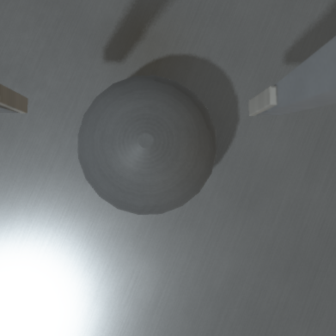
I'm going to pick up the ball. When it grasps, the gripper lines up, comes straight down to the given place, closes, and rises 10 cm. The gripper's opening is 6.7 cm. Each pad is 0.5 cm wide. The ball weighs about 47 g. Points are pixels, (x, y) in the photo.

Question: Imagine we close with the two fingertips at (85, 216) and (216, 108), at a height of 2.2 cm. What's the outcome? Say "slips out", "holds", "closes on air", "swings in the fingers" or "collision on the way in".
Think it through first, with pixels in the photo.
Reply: Way in: clear.
The fingers overlap it by 3.1 cm from their tips.
Width at the pads: 5.2 cm
Once gripped, the pads press on it about 10° from head-on.
Weight: about 47 g
Center of mass: (147, 144), 0.6 cm horizontally from the middle of where it's gripped
The pads can hold that.
Answer: holds
